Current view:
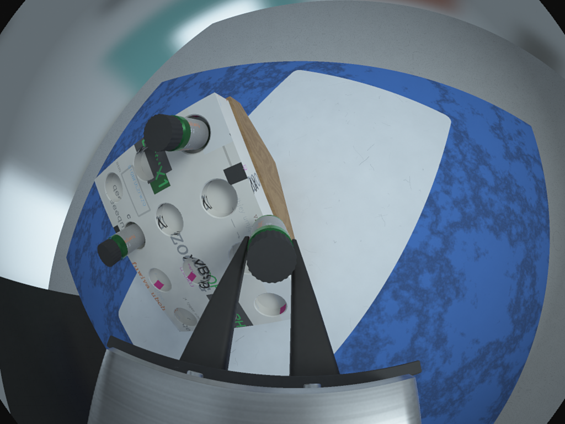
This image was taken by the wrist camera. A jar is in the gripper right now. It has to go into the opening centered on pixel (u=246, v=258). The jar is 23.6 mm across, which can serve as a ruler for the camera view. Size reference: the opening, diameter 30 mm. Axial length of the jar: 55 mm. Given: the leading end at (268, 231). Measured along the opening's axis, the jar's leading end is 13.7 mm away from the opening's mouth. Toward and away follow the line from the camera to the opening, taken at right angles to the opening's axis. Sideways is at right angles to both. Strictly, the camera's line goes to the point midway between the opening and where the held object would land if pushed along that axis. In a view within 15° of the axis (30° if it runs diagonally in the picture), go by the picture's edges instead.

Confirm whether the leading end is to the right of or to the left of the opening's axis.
right
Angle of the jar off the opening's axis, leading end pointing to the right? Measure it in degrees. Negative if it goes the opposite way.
-5
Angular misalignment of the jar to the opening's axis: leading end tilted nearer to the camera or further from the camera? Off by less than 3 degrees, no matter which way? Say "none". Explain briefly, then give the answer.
Leading end at (268, 231)
50 mm back along its center line: (271, 257)
If it were straight, that would be at (253, 271)
The difference has a component of 18.2 px nearer to the camera
At about 1.77 px/mm, that's 18.2 / 1.77 = 10.3 mm
Its rear end leans asin(10.3 / 50) = 12° that way, so its leading end points further from the camera
Answer: further
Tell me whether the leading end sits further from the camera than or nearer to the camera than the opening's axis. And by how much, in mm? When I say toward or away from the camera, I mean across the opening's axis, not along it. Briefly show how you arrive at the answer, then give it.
Leading end at (268, 231), opening at (246, 258)
Gap along the axis ≈ 13.7 mm
Pushed straight in, it lands at (271, 224)
Its miss has a component of 42.1 px nearer to the camera
Scale that way ≈ 1.11 px/mm
Offset = 42.1 / 1.11 = 37.9 mm
Answer: nearer, 37.9 mm
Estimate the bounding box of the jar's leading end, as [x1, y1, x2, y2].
[254, 217, 282, 244]
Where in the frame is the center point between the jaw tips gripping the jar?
(270, 241)
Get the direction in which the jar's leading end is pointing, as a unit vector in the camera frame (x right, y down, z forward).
[-0.09, -0.17, 0.98]
